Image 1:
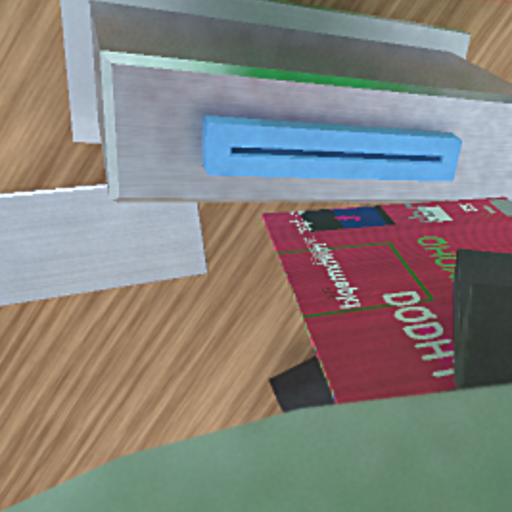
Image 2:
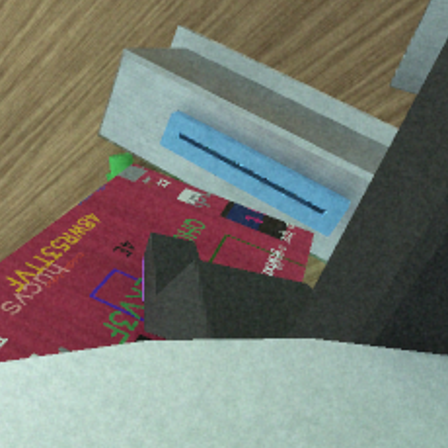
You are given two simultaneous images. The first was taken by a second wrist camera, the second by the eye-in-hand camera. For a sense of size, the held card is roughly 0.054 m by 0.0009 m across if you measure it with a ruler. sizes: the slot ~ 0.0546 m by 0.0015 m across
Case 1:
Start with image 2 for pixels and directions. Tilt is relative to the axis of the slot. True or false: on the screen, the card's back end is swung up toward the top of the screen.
False
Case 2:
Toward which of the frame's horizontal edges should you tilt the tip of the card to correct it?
Toward the bottom edge
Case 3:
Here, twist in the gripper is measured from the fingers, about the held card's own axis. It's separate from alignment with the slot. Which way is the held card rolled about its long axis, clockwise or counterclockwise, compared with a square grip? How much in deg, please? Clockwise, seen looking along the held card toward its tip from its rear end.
0 deg
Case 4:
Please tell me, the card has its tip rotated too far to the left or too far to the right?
Too far to the left.
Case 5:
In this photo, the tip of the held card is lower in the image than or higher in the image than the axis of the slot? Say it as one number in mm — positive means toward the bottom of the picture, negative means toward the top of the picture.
0
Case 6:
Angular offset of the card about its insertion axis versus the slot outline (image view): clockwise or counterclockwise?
counterclockwise
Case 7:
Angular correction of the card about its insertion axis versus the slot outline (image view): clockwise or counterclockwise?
clockwise
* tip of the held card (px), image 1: (392, 206)
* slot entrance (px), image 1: (345, 155)
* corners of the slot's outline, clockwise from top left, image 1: (235, 147), (439, 157), (438, 162), (235, 154)
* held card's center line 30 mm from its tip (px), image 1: (445, 266)
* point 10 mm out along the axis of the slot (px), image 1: (359, 170)
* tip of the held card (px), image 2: (219, 197)
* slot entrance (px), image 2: (248, 173)
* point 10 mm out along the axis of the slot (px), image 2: (240, 179)
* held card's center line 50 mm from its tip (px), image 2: (153, 289)
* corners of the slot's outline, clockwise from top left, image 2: (181, 134), (322, 210), (320, 214), (179, 138)
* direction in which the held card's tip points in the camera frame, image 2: [0.39, -0.48, 0.79]
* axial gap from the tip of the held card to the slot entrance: 31 mm
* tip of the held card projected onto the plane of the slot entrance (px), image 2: (248, 173)
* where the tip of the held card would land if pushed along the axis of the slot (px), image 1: (344, 155)
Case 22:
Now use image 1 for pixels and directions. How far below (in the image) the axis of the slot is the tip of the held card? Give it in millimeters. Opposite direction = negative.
0
